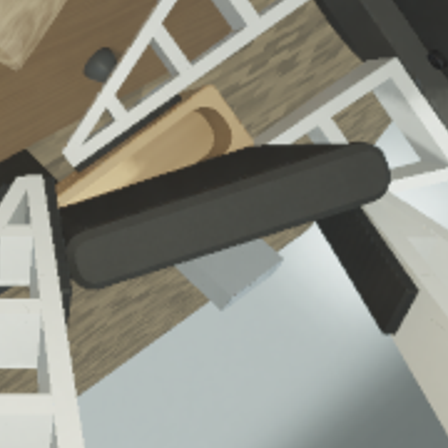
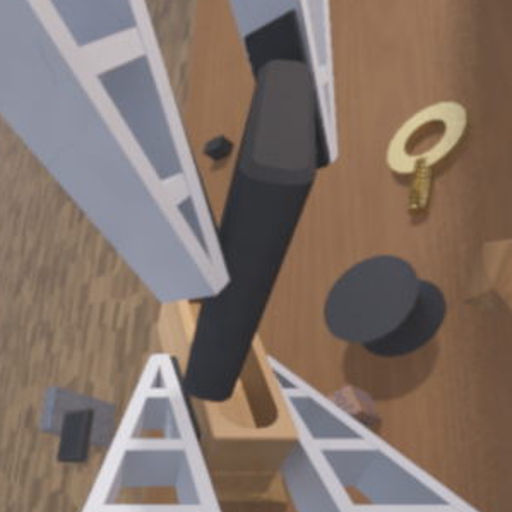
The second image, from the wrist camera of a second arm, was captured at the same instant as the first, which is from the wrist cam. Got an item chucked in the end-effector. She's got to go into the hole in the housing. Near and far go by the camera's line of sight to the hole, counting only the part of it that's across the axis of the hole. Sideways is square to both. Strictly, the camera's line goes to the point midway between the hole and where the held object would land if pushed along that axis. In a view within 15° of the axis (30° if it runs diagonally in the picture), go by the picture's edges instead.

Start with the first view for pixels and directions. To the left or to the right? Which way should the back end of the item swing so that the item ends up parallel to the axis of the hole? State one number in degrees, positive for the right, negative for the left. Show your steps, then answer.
Leading end at (152, 199)
30 mm back along its center line: (193, 209)
If it were straight, that would be at (193, 207)
The difference has a component of 0.2 px to the left
At about 5.06 px/mm, that's 0.2 / 5.06 = 0.0 mm
Its back end leans asin(0.0 / 30) = 0° that way
So: 0
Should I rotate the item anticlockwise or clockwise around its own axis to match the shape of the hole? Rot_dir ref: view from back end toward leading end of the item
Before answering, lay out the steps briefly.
Across its leading end, its midline runs from (148, 184) to (157, 214)
Matched to the hole, that would run from (143, 186) to (162, 212)
So it's rolled about 19° clockwise
So: anticlockwise
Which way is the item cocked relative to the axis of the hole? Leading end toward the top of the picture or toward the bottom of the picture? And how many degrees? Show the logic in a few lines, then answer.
Leading end at (152, 199)
30 mm back along its center line: (193, 209)
If it were straight, that would be at (193, 207)
The difference has a component of 1.3 px toward the bottom of the picture
At about 5.02 px/mm, that's 1.3 / 5.02 = 0.3 mm
Its back end leans asin(0.3 / 30) = 1° that way, so its leading end points toward the top of the picture
So: up, 1°
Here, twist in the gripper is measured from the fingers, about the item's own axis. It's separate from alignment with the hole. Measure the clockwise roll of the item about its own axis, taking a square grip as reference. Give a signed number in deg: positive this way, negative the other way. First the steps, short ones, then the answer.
Across its leading end, its midline runs from (148, 184) to (157, 214)
Square in the fingers, that would run from (153, 183) to (152, 215)
So it's rolled about 18° anticlockwise
So: -18
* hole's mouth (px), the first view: (125, 192)
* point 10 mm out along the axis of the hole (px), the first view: (135, 194)
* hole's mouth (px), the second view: (223, 337)
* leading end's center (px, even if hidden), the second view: (219, 321)
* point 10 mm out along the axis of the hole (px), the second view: (233, 307)
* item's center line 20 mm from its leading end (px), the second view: (240, 250)
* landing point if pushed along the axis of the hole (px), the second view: (211, 344)
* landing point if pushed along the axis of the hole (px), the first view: (144, 197)
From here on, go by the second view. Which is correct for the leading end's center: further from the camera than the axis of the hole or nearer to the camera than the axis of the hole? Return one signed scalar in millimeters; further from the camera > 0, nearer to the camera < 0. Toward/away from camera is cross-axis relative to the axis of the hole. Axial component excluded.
-4.3
